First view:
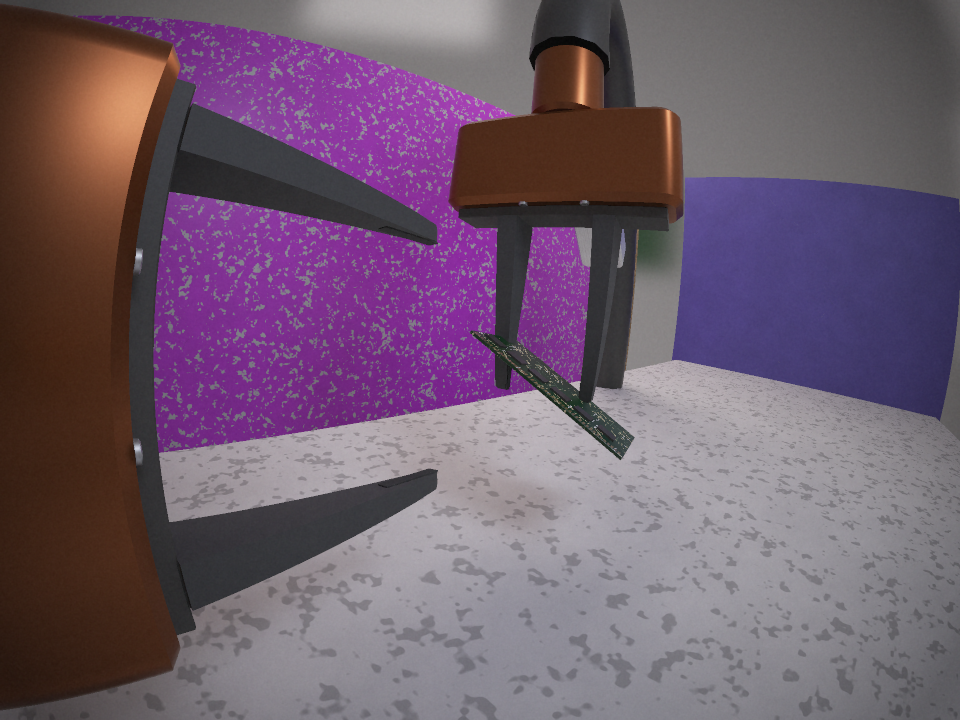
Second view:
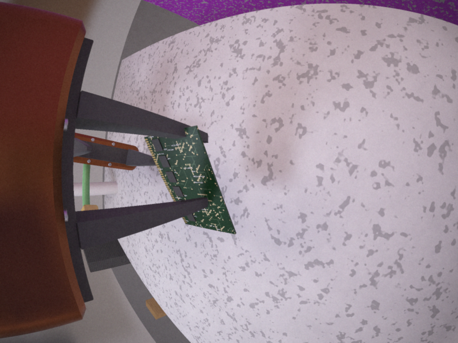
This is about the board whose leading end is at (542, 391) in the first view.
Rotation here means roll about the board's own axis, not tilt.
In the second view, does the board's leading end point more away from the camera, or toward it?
away

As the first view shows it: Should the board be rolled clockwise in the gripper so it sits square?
no
